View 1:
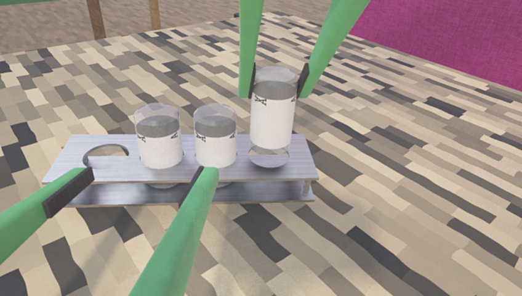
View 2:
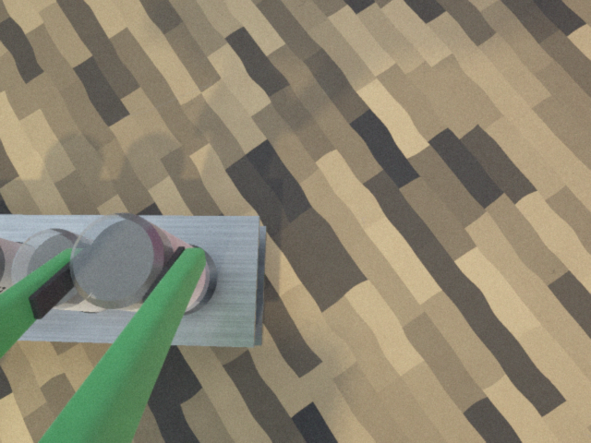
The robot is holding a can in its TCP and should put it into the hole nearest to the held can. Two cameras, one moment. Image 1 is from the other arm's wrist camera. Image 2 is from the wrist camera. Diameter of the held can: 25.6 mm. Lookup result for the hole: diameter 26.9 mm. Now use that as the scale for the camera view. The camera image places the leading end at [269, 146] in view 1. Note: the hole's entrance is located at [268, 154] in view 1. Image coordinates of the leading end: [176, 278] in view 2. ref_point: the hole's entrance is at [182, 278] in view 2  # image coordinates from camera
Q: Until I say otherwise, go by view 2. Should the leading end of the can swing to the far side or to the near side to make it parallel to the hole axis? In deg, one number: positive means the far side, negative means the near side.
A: 0
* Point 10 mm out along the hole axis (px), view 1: [269, 141]
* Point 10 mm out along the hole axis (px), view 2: [173, 275]
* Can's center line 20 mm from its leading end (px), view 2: [155, 272]
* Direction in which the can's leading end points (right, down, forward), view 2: [0.08, 0.22, 0.97]
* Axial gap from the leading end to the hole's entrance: 6.6 mm
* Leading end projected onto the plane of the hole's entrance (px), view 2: [181, 280]
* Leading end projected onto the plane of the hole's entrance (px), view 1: [268, 155]

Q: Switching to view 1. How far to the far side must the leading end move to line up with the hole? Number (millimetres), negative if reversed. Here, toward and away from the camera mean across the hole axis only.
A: 0.6
